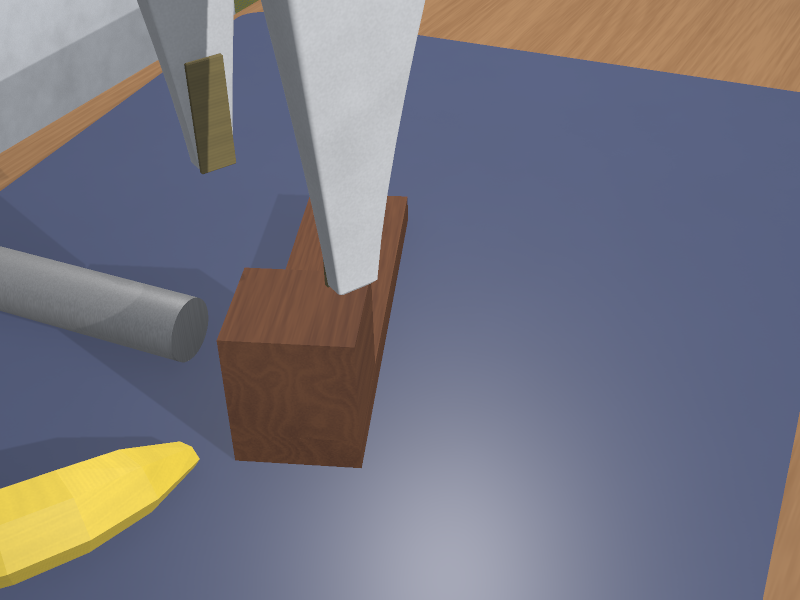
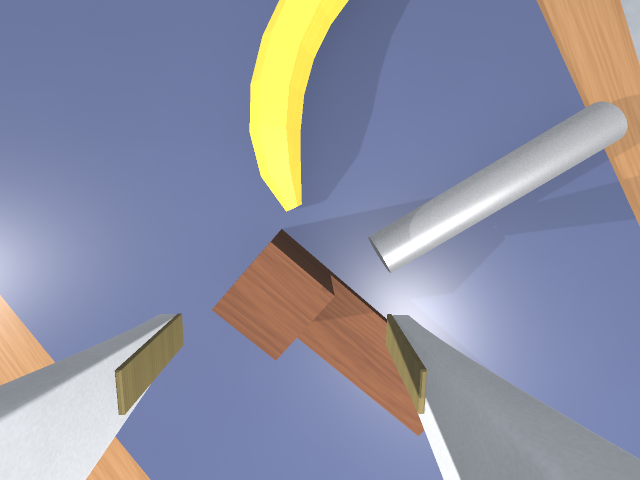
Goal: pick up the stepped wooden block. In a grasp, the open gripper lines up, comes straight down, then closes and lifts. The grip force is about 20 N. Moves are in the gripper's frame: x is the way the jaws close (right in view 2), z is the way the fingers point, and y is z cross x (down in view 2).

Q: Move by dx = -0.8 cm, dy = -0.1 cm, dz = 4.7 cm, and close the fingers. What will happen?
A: It's held firmly, and lifts cleanly.

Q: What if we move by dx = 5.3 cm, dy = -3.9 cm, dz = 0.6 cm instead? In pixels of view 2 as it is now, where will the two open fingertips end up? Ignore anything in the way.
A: (325, 224) and (523, 226)

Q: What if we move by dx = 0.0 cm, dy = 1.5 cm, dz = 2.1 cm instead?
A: (203, 341) and (374, 341)

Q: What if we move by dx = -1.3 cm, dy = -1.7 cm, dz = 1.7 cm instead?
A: (165, 272) and (347, 273)

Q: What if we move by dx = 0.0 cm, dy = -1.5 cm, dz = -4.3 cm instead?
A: (107, 346) and (428, 346)

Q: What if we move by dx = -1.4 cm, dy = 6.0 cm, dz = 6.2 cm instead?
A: (206, 379) and (334, 379)

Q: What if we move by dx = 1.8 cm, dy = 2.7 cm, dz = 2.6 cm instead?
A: (247, 358) and (409, 358)
